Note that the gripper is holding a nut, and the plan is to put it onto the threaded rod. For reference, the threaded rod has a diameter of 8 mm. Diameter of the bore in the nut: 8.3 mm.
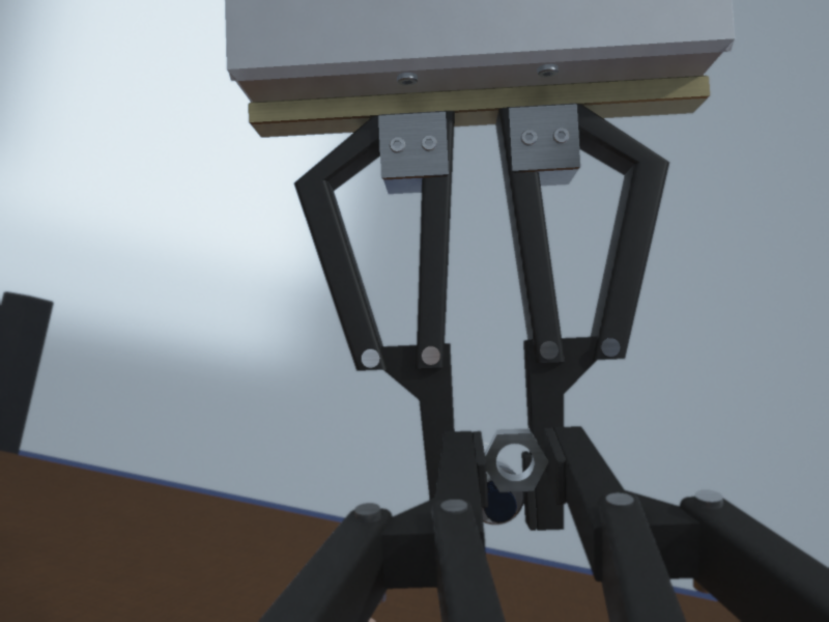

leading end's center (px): [514, 456]
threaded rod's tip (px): [500, 506]
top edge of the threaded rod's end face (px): [500, 489]
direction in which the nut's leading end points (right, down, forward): [0.09, -0.01, 1.00]
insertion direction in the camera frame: [0.04, 0.11, 0.99]

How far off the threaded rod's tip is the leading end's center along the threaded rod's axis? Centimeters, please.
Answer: Can't tell exactly from nearly end-on: about 0 to 1.7 cm. A look from the side would settle it.
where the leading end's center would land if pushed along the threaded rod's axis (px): [513, 456]
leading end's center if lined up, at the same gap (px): [500, 506]

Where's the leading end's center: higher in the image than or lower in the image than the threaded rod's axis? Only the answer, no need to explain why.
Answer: higher

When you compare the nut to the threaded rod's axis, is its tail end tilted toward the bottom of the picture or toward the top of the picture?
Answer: down

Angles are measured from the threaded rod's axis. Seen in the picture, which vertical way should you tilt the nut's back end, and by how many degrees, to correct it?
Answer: Up, 6.7°
